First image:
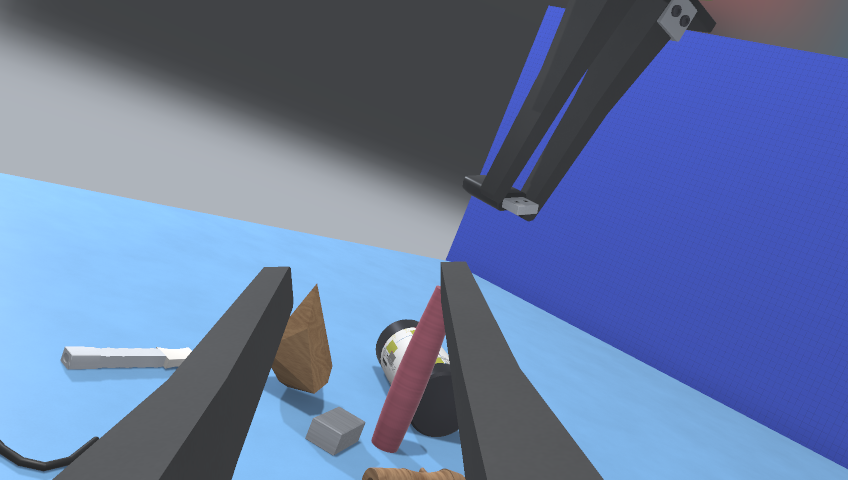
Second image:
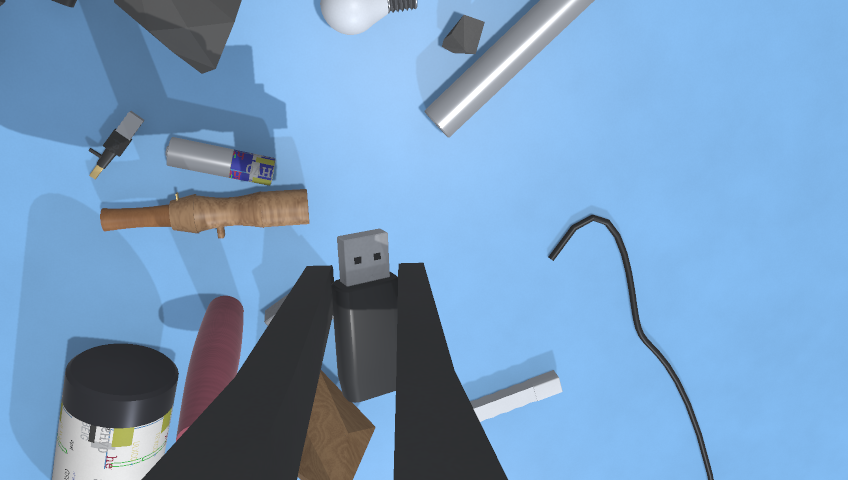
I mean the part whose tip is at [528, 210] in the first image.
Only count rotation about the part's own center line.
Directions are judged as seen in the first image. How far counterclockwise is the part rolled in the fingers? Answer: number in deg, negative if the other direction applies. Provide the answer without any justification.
+28
